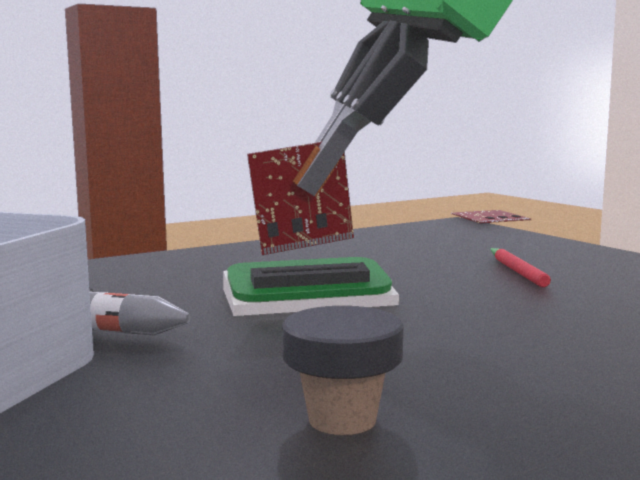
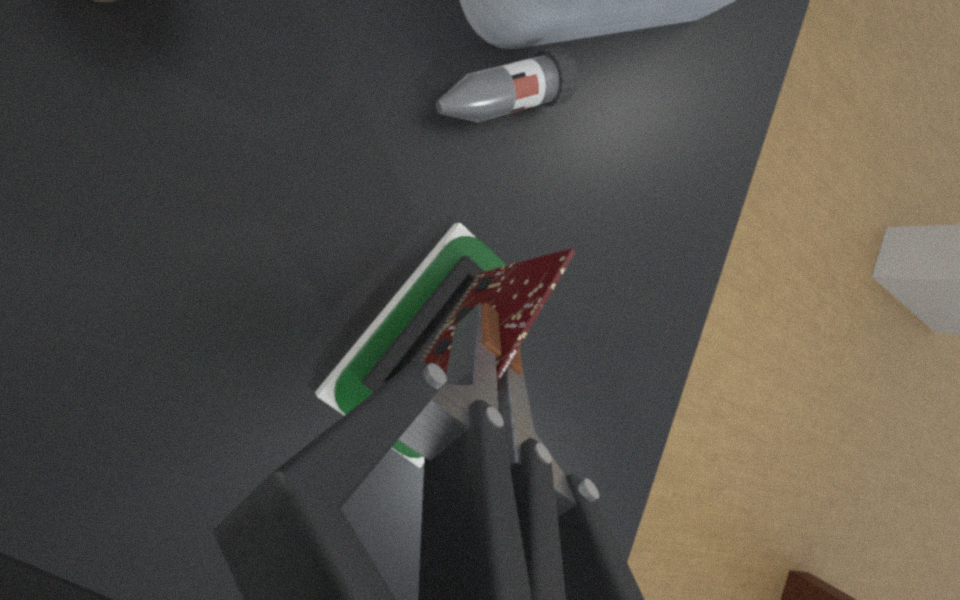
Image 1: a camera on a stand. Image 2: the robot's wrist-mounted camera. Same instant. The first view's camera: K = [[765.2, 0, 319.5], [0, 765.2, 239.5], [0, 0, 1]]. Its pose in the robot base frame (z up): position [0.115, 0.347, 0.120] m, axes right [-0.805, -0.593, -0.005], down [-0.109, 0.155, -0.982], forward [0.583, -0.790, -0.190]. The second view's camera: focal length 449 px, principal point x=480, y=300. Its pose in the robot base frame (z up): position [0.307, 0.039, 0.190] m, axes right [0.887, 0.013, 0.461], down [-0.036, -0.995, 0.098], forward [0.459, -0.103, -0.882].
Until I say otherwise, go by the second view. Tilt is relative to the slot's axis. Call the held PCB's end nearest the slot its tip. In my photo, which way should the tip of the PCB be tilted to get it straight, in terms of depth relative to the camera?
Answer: Away from the camera
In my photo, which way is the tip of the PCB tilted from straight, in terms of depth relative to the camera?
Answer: Toward the camera
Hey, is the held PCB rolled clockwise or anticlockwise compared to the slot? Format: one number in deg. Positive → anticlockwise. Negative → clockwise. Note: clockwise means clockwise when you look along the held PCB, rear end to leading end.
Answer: 1.5
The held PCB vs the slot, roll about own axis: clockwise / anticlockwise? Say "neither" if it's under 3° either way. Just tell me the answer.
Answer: neither
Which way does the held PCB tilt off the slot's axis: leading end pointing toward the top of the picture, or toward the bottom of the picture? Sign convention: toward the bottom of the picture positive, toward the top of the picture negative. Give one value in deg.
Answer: 6.6
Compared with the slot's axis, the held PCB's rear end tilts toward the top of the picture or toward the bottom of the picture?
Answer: up
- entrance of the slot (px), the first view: x=310, y=269
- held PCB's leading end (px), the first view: x=308, y=246
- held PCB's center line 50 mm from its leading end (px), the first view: x=297, y=160
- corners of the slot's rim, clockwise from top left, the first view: x=261, y=270, x=356, y=265, x=358, y=267, x=262, y=273
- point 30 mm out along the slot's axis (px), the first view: x=311, y=218
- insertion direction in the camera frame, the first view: [-0.02, 0.95, 0.31]
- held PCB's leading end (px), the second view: x=443, y=328
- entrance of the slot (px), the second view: x=431, y=328
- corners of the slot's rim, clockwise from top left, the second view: x=468, y=273, x=475, y=279, x=391, y=387, x=383, y=381
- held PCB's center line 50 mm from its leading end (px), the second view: x=513, y=325
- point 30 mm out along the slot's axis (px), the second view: x=455, y=335
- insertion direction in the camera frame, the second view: [-0.38, -0.02, 0.93]
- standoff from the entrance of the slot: 14 mm
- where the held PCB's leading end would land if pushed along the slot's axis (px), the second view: x=433, y=325
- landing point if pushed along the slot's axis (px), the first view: x=307, y=269
